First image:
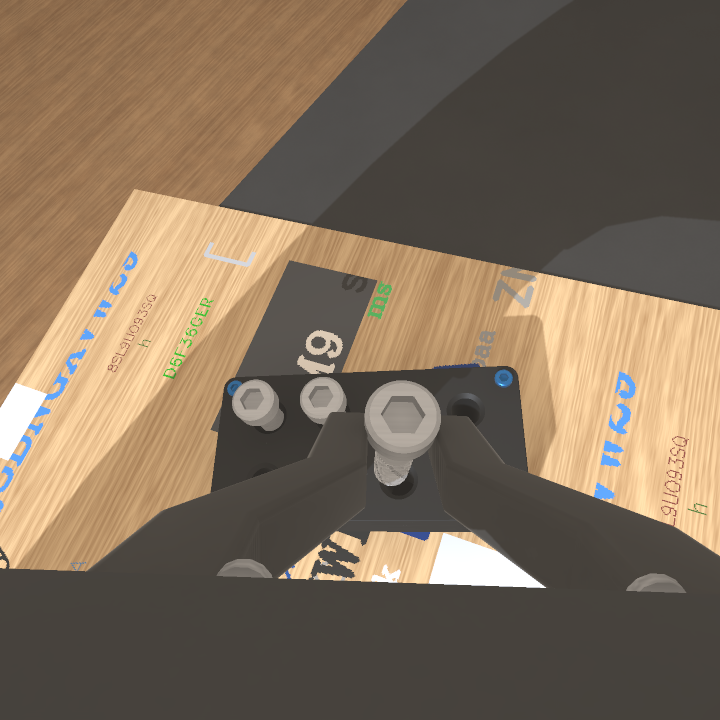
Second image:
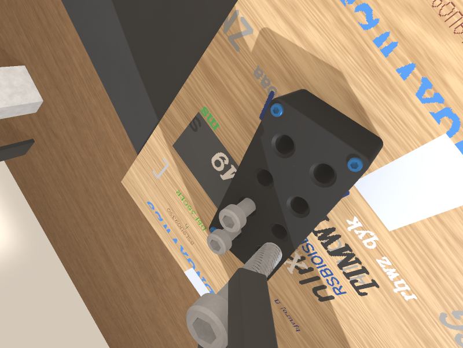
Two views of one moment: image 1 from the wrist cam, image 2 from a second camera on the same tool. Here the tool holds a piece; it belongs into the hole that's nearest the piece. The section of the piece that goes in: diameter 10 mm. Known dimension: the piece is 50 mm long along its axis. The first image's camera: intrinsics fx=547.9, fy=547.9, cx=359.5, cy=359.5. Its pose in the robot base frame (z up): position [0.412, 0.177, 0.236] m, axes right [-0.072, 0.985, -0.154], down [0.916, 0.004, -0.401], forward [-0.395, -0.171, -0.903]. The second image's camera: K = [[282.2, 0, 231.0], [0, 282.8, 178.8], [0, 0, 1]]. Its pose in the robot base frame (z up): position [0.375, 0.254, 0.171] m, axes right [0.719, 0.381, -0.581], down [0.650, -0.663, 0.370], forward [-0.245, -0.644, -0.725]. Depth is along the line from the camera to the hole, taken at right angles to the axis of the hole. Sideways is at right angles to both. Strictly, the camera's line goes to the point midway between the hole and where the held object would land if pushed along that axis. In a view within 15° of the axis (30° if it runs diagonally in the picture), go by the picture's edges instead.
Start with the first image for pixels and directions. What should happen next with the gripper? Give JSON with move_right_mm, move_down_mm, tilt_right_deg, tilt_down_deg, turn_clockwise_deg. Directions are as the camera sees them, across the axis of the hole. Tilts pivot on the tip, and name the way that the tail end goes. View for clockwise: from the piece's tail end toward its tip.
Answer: {"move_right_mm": -1.4, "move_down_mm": -5.2, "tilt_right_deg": -9, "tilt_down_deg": 0, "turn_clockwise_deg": 0}
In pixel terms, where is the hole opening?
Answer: (398,479)
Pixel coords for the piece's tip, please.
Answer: (391,469)
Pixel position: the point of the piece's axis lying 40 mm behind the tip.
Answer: (400,428)
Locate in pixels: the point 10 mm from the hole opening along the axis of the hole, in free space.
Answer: (395,473)
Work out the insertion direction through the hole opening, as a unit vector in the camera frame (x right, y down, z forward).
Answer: [0.15, 0.40, 0.90]
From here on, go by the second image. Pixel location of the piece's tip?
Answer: (272,252)
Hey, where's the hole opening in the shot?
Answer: (298,206)
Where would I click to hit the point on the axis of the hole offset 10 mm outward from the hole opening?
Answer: (290,215)
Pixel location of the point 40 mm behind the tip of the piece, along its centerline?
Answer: (222,309)
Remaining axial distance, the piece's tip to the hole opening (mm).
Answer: 39.9 mm
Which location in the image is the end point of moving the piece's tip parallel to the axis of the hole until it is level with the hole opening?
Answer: (307,211)
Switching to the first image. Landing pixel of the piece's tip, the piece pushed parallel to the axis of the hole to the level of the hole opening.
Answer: (402,494)
